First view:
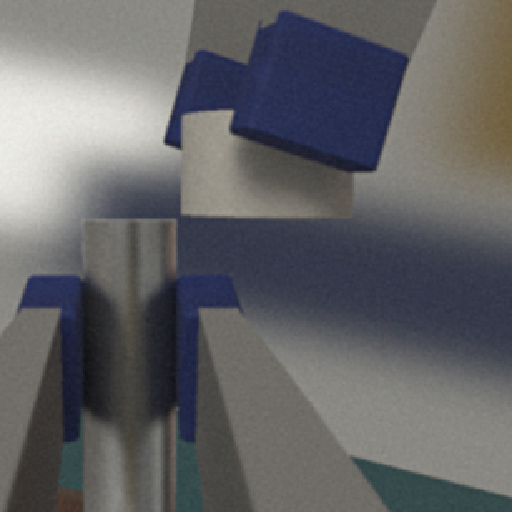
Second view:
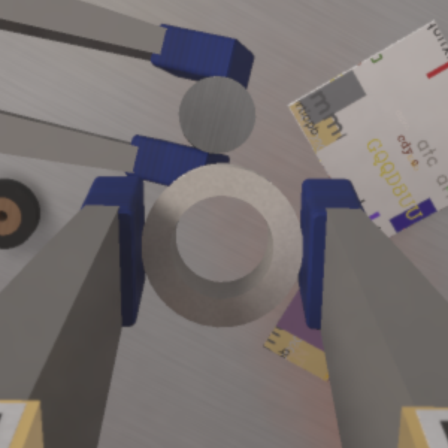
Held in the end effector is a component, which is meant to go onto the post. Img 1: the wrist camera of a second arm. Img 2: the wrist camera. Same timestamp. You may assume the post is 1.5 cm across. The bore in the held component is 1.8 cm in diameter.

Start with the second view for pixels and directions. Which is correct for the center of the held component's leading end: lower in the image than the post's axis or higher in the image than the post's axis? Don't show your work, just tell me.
lower
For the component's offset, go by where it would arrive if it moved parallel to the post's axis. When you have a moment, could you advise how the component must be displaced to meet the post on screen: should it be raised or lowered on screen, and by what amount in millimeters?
Raised, 23 mm
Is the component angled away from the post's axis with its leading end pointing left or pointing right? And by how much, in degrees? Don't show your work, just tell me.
right, 1.8 degrees
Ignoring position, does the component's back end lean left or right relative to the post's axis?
left
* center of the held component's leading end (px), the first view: [265, 216]
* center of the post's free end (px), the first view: [129, 219]
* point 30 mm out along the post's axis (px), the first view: [129, 28]
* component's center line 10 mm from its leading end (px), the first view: [267, 155]
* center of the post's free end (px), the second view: [217, 115]
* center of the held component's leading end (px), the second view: [222, 235]
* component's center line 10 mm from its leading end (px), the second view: [222, 242]
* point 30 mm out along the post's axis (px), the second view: [221, 109]
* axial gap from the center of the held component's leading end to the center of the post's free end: 1 mm
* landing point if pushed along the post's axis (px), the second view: [222, 235]
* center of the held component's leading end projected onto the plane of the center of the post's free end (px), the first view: [265, 219]
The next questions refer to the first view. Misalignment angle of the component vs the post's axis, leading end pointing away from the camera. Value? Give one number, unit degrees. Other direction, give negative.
+1.7
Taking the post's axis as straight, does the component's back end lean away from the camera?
no
